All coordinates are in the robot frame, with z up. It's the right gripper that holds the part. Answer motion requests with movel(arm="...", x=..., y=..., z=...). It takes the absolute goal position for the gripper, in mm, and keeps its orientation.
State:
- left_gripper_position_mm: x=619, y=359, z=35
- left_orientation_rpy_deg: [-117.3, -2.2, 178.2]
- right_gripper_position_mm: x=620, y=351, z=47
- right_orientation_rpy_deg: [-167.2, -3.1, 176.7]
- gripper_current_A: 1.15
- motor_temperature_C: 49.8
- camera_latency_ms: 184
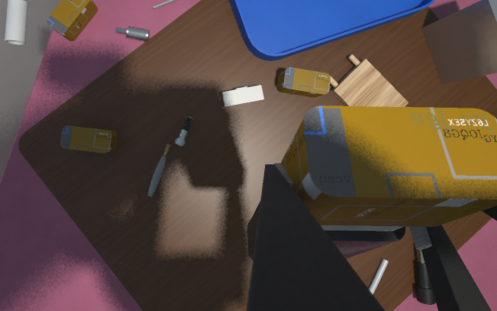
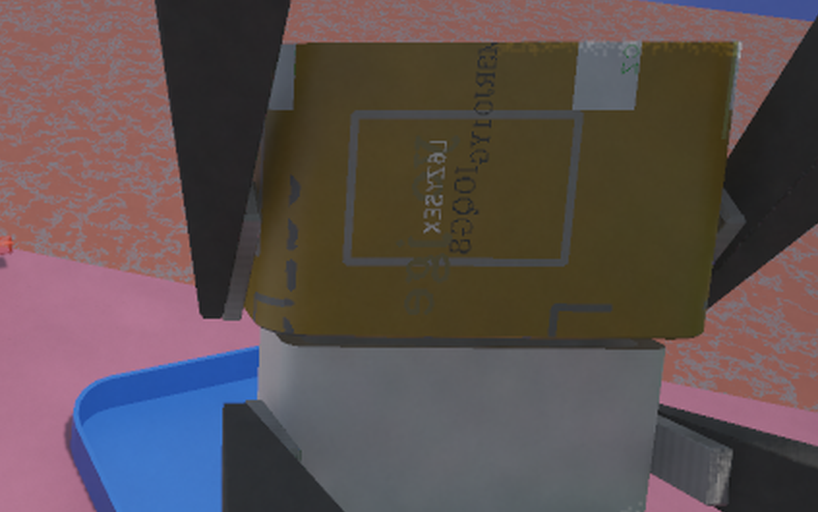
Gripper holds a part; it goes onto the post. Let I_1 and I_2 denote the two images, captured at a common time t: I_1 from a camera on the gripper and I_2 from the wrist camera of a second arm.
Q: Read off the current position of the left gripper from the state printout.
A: x=619, y=359, z=35
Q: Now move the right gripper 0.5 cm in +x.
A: movel(arm="right", x=625, y=351, z=47)
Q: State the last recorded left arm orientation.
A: [-117.3, -2.2, 178.2]
